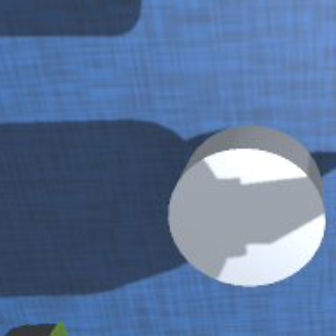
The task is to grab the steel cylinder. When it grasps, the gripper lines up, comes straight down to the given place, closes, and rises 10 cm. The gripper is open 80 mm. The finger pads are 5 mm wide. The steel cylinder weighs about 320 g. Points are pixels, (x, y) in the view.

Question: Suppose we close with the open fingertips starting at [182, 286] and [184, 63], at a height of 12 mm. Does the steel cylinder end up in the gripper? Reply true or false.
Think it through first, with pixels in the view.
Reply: Way in: clear.
The fingers overlap it by 10 mm from their tips.
They only catch its edge, so the first finger pushes it aside.
Answer: false
